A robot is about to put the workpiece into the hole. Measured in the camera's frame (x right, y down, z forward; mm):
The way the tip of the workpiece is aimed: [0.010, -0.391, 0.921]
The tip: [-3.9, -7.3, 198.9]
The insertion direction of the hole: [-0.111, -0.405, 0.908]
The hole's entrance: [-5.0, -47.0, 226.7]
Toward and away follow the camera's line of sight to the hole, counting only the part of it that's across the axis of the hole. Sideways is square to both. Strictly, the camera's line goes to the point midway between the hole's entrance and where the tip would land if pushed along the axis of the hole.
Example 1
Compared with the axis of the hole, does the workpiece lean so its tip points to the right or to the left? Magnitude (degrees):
6° right
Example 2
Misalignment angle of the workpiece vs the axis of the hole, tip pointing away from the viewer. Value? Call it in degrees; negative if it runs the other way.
+3
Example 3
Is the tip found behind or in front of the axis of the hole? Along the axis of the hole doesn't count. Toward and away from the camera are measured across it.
Behind
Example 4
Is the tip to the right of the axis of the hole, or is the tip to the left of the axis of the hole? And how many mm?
10.5 mm left
